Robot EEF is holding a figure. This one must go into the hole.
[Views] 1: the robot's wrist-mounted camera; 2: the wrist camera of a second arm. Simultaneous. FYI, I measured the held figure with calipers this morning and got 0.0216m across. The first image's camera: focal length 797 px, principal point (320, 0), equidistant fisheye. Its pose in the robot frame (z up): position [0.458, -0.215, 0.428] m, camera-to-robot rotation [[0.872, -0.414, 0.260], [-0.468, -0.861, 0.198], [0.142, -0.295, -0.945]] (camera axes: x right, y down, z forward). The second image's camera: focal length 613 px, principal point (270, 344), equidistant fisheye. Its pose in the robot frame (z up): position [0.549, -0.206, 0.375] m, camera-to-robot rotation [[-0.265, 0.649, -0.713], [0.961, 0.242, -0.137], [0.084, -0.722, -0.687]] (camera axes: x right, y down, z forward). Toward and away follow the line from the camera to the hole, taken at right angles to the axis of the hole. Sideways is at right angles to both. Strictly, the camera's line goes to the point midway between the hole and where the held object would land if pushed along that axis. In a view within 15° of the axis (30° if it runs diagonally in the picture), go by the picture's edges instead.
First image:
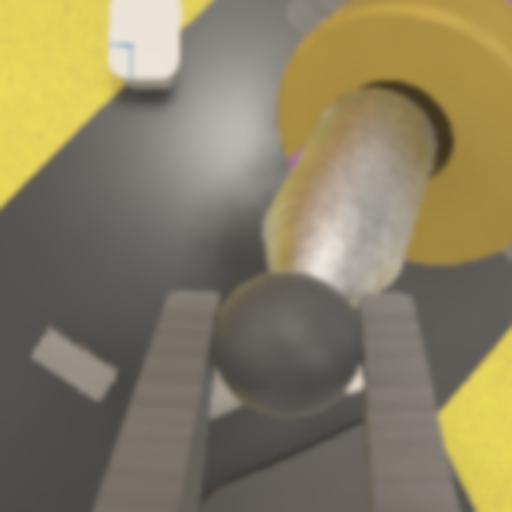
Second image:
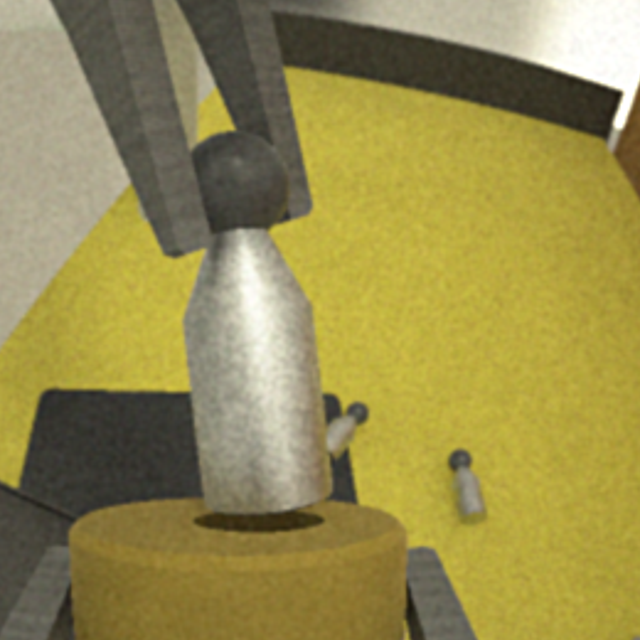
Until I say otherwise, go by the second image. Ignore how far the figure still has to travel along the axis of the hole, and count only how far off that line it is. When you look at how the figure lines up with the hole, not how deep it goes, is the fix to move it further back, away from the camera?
No

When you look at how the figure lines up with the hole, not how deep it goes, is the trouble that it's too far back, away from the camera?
Yes

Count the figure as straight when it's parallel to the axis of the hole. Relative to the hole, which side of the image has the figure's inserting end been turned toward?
Right

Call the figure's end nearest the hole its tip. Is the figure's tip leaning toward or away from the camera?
It's leaning away from the camera.

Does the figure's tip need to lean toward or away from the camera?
It needs to lean toward the camera.
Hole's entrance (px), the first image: (396, 133)
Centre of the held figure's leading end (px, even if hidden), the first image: (377, 139)
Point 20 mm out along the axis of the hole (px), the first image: (355, 190)
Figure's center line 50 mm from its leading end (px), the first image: (294, 329)
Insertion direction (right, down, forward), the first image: [0.42, -0.33, 0.85]
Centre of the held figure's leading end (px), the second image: (269, 498)
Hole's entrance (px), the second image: (258, 520)
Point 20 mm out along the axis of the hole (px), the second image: (258, 400)
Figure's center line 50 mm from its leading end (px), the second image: (234, 203)
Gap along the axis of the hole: 3.4 mm
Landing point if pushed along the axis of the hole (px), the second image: (269, 518)
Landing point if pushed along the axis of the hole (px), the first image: (384, 131)
